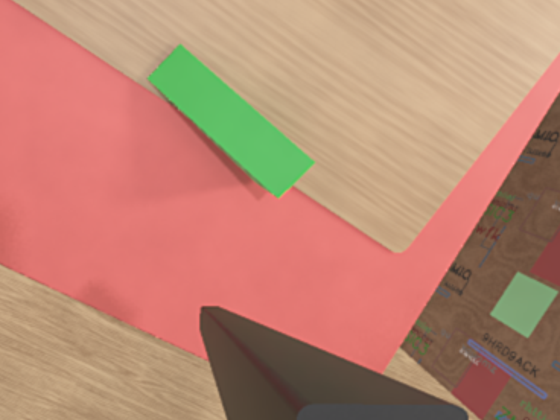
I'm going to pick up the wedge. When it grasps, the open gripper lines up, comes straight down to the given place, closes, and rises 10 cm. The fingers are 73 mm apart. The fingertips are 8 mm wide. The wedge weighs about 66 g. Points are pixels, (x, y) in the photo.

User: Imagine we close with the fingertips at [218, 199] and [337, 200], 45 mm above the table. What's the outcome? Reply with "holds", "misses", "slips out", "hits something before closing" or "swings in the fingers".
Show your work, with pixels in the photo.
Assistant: Way in: clear.
Between the pads: nothing. They close 7 mm short of it.
Answer: misses
